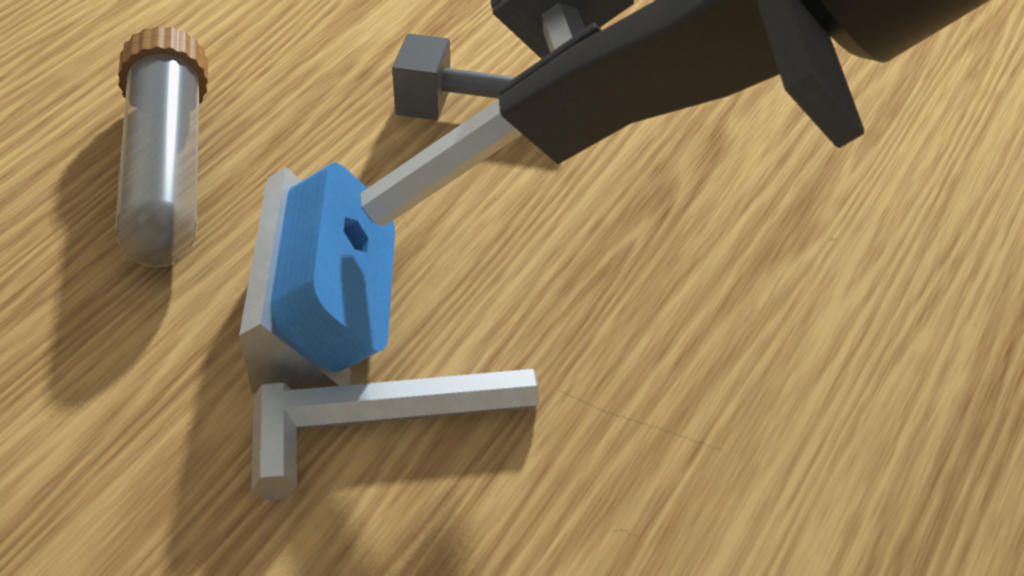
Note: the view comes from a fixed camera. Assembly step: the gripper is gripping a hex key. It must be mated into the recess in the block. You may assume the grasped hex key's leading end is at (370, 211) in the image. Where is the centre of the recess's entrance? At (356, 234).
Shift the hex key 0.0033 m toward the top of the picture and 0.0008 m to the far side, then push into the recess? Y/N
No. That move goes the wrong way. Tilt the hex key's rear end 4.2° toward the bottom of the picture and 7.0° to the near side, pivoting on its tip. Roll it 3.8° clockwise, as seen from its rear end. Move the hex key 0.0033 m toward the bottom of the picture and 0.0008 m to the far side. Then slide it straight in.
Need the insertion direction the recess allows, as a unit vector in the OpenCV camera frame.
[-0.82, 0.41, 0.40]
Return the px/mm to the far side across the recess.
2.0
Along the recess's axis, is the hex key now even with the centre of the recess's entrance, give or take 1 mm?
No
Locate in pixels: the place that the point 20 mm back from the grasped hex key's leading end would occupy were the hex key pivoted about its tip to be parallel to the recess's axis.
(436, 173)
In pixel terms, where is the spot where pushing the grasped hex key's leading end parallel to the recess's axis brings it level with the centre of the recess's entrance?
(347, 223)
